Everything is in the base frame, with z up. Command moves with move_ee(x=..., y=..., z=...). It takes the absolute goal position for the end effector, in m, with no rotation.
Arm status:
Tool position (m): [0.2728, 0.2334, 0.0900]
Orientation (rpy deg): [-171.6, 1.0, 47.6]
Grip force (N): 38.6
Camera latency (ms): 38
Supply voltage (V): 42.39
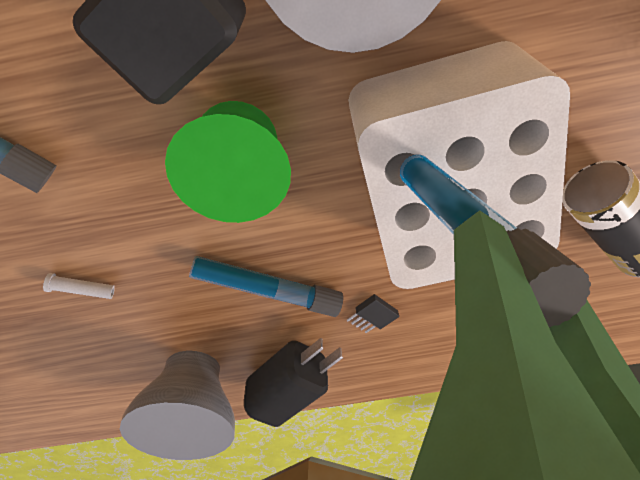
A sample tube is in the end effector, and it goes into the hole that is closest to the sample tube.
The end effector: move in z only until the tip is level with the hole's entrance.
move_ee(x=0.2728, y=0.2334, z=0.0887)
